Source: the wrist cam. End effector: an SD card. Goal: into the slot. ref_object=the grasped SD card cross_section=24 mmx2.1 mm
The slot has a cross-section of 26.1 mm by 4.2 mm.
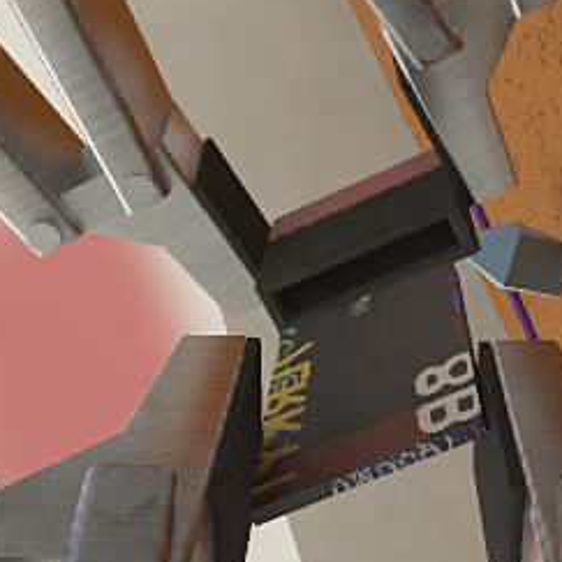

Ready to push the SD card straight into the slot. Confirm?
Yes. It's lined up and straight, so slide it straight in.
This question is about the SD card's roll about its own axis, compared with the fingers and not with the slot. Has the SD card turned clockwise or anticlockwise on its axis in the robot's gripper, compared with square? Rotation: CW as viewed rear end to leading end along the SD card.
Anticlockwise
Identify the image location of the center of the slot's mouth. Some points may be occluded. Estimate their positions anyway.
(366,270)
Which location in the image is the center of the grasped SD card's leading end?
(368,303)
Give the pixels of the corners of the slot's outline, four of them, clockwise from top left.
(274,294), (447,219), (460,245), (287,319)
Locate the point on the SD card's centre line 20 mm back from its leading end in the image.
(367,396)
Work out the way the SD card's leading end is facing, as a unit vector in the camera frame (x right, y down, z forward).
[0.02, -0.26, 0.97]
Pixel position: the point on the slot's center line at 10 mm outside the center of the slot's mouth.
(365,306)
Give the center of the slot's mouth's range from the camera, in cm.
12.1 cm
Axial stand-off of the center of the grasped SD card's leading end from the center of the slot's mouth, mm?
8.0 mm
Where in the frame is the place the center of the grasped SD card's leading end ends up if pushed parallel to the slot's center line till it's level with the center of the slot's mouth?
(368,274)
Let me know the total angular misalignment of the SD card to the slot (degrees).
0°
